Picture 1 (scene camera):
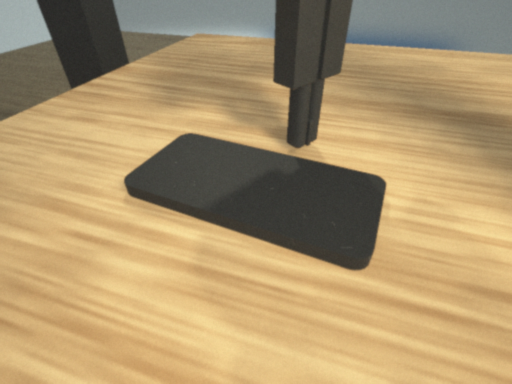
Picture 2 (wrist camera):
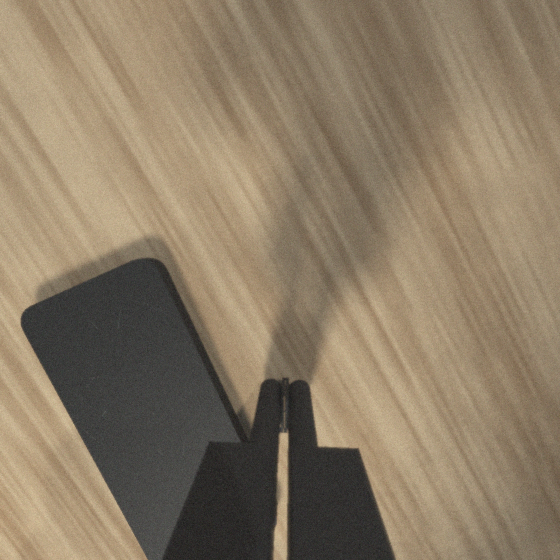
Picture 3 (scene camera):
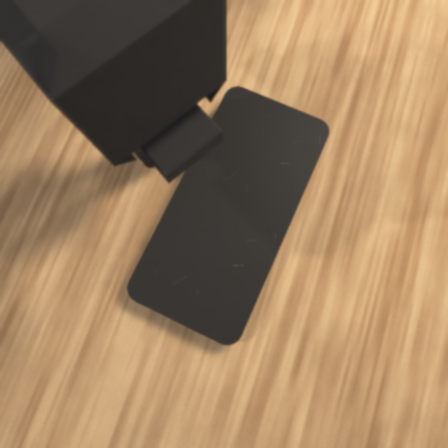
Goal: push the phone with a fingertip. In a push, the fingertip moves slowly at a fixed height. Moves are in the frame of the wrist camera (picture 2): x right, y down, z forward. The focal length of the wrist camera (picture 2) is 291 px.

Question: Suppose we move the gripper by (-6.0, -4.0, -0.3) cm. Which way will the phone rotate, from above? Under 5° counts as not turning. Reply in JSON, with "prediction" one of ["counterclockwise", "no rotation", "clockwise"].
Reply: {"prediction": "counterclockwise"}

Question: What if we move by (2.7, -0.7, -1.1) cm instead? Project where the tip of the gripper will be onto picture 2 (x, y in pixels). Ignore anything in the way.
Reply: (348, 385)

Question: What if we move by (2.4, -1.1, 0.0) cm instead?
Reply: (336, 368)

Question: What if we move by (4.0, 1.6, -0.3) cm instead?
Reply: (373, 430)
